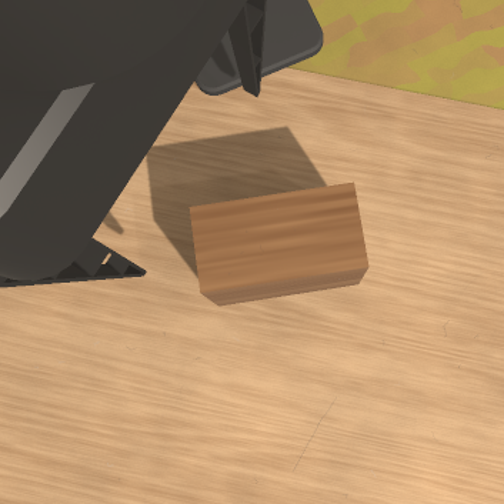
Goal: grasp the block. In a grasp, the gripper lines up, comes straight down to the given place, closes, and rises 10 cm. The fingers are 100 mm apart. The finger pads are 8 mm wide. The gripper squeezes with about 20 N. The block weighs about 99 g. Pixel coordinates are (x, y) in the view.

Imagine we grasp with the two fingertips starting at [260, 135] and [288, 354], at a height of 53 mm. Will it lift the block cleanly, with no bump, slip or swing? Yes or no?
Yes
